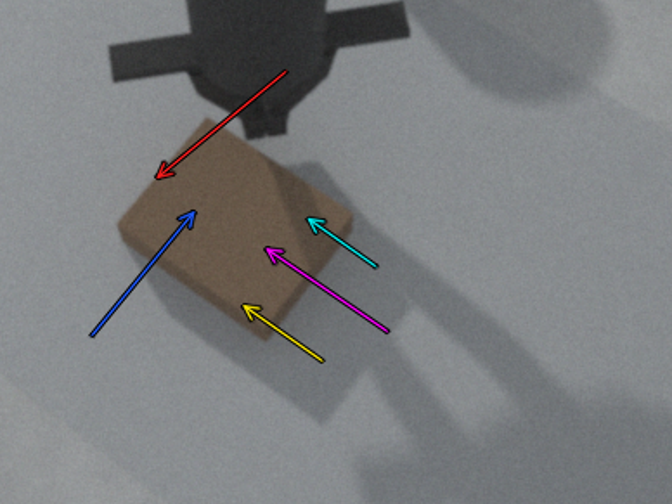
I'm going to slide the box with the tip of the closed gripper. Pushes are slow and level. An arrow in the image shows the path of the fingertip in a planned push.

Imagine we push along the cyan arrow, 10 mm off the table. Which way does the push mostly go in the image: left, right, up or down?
left

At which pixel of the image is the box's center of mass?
(235, 227)

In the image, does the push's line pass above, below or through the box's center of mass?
Above it

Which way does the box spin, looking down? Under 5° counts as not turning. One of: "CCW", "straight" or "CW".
CCW
